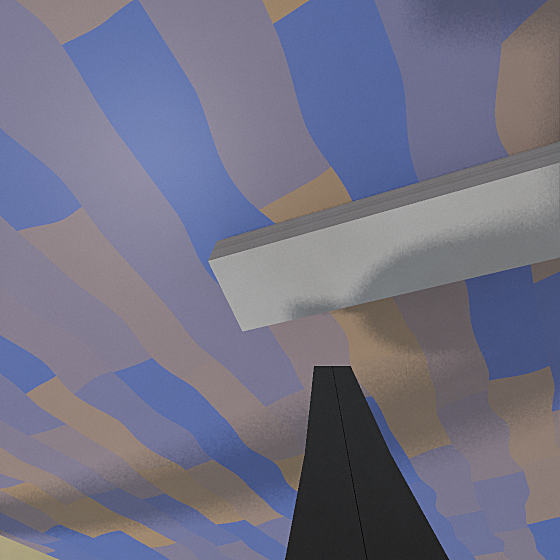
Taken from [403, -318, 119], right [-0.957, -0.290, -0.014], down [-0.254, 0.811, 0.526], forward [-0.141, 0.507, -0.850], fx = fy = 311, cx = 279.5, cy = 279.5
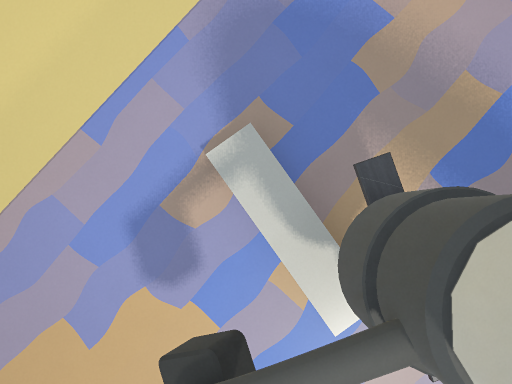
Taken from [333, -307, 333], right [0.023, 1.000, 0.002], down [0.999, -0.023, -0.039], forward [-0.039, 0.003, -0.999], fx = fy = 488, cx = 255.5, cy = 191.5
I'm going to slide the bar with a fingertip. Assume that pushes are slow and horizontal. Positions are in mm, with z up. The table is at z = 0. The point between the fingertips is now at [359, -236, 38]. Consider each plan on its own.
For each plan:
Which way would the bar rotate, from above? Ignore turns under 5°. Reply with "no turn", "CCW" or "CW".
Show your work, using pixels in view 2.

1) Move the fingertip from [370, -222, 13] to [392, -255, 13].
Center of mass: [291, 228]
Path: [386, 264] to [336, 300]
Looking along the push, its line passes 55 mm left of the center of mass.
Pushing on the left turns it clockwise.
Answer: CW

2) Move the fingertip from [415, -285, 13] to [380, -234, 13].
Center of mass: [291, 228]
Path: [291, 337] to [368, 281]
Looking along the push, its line passes 57 mm right of the center of mass.
Pushing on the right turns it counterclockwise.
Answer: CCW

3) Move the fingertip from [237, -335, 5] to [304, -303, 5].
Center of mass: [291, 228]
Path: [211, 72] to [261, 168]
The line of the push goes through the center of mass.
That leaves almost no lever to turn it.
Answer: no turn

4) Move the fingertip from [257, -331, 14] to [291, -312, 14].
Center of mass: [291, 228]
Path: [217, 97] to [246, 147]
The line of the push goes through the center of mass.
That leaves almost no lever to turn it.
Answer: no turn
